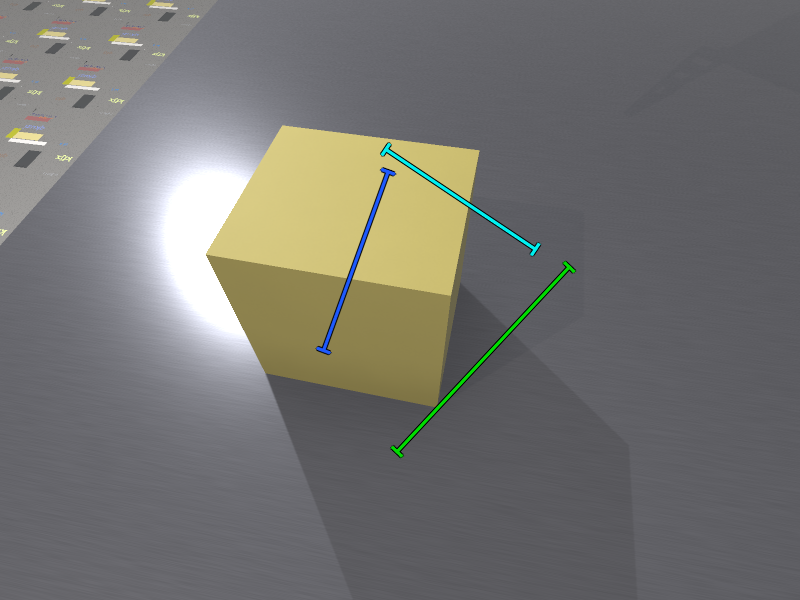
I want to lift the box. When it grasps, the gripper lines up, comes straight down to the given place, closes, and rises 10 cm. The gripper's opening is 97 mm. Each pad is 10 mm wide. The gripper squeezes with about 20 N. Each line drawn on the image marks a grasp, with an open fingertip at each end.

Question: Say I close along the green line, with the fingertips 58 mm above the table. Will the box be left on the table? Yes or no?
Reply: Yes
